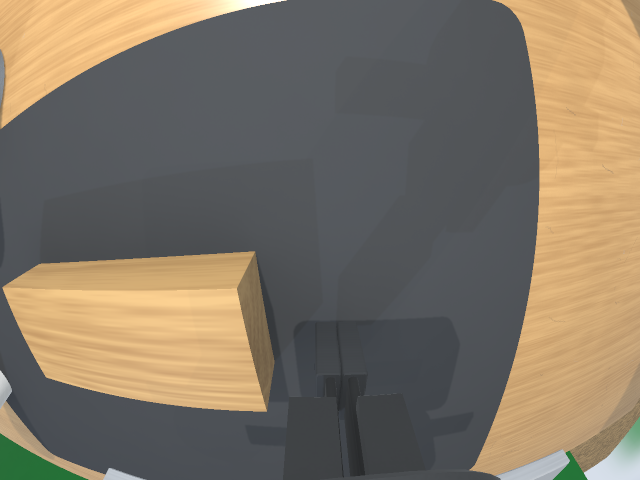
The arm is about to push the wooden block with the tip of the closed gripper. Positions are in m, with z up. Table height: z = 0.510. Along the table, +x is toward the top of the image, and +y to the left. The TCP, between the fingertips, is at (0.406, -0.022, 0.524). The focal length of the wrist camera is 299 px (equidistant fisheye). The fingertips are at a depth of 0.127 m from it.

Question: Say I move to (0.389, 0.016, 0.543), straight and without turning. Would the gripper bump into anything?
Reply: Yes

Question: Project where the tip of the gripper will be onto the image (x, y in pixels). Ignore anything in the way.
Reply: (248, 401)

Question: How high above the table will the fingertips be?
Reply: 0.033 m
